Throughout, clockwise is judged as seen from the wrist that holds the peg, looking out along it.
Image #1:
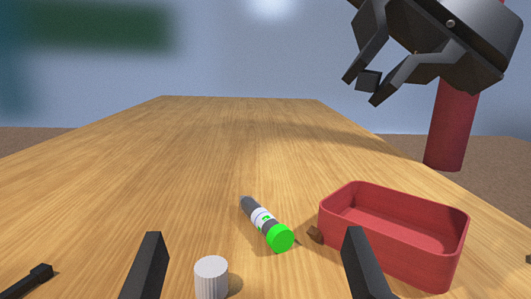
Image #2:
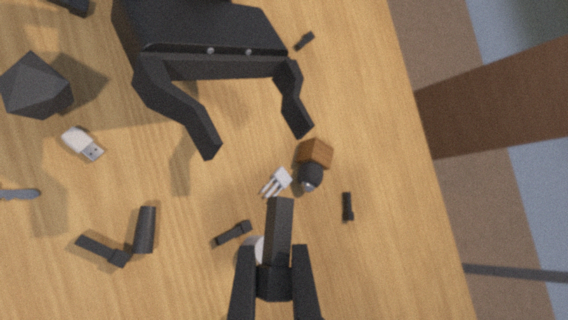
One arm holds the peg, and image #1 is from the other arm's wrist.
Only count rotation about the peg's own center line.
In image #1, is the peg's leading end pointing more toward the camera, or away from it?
toward

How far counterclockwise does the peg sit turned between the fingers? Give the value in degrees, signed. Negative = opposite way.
-29

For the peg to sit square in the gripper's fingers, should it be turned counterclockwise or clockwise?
counterclockwise
